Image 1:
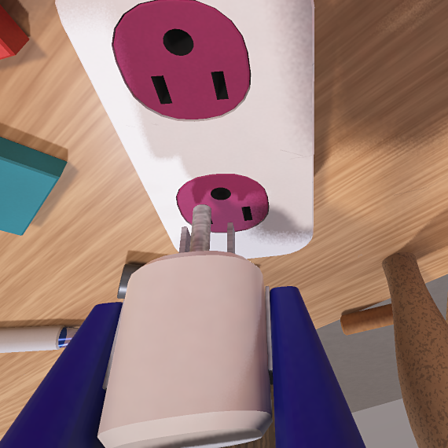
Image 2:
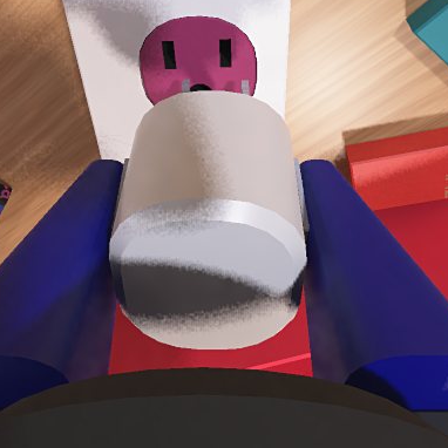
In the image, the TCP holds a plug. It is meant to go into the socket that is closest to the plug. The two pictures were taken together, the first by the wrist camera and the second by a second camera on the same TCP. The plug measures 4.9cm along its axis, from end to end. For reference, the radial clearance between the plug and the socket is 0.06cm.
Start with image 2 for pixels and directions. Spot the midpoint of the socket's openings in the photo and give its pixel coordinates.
(198, 73)
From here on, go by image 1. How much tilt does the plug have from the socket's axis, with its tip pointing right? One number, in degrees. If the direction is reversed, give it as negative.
-2
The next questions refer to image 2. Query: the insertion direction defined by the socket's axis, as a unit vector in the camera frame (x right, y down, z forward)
[0.00, -0.65, 0.76]
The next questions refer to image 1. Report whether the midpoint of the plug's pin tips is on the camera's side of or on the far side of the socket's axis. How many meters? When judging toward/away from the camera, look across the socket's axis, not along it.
0.0038 m to the camera's side
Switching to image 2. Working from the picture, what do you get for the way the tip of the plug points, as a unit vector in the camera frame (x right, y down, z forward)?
[0.02, -0.61, 0.79]
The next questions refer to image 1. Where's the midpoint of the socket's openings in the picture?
(224, 205)
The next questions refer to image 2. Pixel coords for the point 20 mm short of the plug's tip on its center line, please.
(213, 168)
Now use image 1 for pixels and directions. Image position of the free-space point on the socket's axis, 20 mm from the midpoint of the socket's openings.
(220, 266)
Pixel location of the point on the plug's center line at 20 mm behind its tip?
(202, 291)
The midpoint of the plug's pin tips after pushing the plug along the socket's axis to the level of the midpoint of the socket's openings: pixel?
(208, 197)
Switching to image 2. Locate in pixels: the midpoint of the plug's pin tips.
(215, 110)
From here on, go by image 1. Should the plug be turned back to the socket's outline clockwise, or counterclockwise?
counterclockwise
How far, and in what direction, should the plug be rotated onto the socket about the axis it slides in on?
2 degrees counterclockwise
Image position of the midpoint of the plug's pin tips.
(206, 219)
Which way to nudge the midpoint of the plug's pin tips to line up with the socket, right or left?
right
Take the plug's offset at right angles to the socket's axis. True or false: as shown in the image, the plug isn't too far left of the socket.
False
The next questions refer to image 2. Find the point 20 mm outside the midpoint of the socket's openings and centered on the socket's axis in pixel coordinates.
(195, 129)
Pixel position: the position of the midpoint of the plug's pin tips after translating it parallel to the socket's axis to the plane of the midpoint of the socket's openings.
(216, 89)
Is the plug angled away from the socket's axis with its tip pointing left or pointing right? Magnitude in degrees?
1 degree right
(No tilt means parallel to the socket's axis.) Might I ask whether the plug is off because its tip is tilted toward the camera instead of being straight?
No
